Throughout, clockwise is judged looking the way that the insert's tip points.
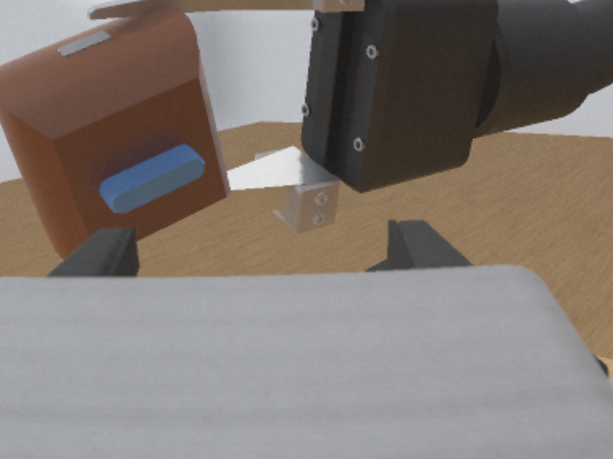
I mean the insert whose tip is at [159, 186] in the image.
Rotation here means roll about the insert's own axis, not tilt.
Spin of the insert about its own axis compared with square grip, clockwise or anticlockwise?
Clockwise
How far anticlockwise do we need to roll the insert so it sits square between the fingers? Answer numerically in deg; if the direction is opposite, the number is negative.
15
